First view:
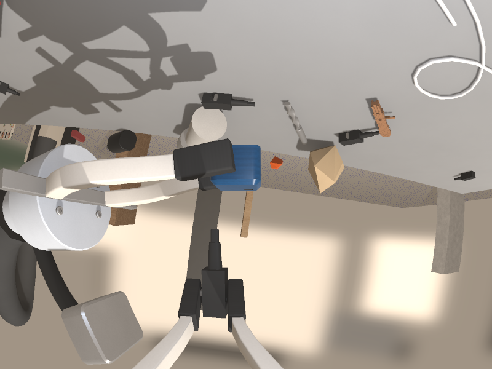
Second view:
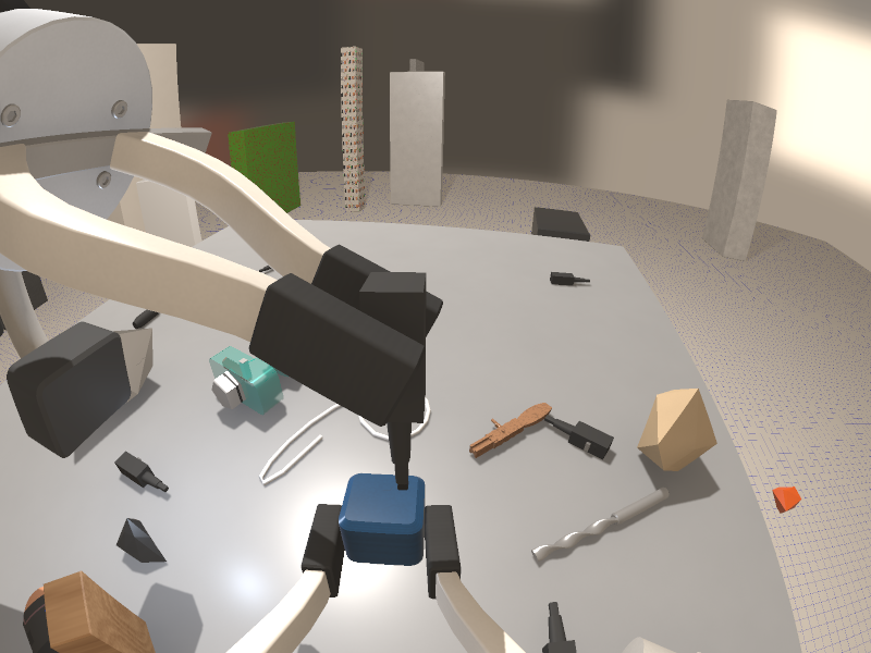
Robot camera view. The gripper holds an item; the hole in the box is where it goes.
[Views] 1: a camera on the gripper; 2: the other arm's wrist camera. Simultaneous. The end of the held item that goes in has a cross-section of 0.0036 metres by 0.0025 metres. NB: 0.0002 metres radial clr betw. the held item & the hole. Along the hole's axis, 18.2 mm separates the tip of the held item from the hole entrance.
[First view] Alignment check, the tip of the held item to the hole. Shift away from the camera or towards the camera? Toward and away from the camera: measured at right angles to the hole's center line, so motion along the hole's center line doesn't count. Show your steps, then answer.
The first view: tip at (214,228), hole at (248,189)
The second view: tip at (402,479), hole at (403,485)
Let g be the gap along the axis, d the offset away from the first view's camera, and s the offset to the right in the first view
s ≈ -15.6 mm
In the first view it looks 18.4 mm out along the axis: 0.99 g + 0.15 d + 0.01 s = 18.4
In the second view it looks -0.1 mm across the axis (right is positive): 0.97 d + 0.24 s = -0.1
Solving: g = 18.2 mm, d = 3.8 mm
So: Towards
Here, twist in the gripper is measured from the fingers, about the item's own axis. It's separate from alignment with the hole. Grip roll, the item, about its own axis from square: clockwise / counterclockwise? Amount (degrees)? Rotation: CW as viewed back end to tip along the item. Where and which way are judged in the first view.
Counterclockwise, 7 degrees
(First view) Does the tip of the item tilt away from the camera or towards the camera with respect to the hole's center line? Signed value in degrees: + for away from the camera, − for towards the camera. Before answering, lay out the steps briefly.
Tip at (214,228)
30 mm back along its center line: (215,290)
If it were straight, that would be at (215,290)
The difference has a component of 0.0 px towards the camera
At about 0.59 px/mm, that's 0.0 / 0.59 = 0.0 mm
Its back end leans asin(0.0 / 30) = 0° that way
So: 0
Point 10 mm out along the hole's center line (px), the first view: (248,211)
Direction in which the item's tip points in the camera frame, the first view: [0.00, -0.99, 0.17]
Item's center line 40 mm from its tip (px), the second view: (395,295)
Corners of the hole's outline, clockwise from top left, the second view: (398,479), (408,480), (407,490), (396,490)
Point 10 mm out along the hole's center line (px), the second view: (401,457)
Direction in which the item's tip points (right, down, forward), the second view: [-0.01, 0.92, 0.40]
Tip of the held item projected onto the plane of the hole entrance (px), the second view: (405,531)
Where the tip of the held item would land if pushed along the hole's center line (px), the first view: (215,190)
